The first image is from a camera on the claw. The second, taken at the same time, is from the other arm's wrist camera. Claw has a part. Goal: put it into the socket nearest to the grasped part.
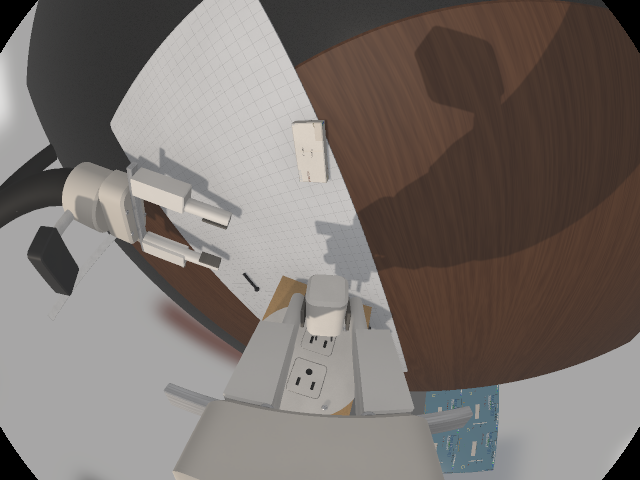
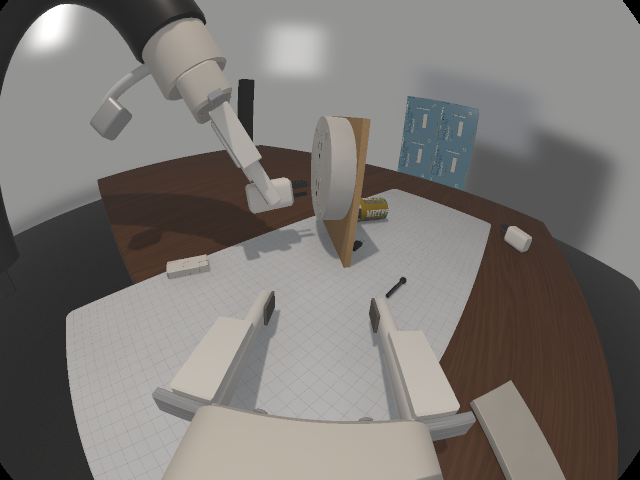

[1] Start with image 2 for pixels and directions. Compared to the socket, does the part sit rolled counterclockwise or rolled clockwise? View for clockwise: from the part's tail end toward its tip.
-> Counterclockwise
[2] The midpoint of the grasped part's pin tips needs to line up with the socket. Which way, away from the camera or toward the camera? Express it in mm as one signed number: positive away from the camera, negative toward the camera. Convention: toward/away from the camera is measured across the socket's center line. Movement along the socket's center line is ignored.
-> -1.0
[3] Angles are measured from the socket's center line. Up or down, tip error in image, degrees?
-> Up 10°
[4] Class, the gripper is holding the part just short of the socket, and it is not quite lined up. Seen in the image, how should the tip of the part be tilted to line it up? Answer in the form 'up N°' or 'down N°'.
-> down 10°
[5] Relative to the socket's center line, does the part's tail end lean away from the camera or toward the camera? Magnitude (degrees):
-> 11° toward
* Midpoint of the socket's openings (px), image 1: [320, 336]
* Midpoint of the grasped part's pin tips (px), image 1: [324, 333]
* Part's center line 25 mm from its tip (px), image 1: [325, 317]
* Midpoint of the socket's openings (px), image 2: [316, 188]
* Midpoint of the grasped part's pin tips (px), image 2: [305, 187]
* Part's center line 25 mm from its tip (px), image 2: [282, 192]
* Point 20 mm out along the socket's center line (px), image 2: [298, 188]
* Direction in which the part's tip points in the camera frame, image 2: [0.92, -0.23, 0.32]
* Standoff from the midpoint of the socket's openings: 12.0 mm
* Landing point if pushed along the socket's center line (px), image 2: [316, 187]
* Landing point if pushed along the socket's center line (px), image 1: [321, 337]
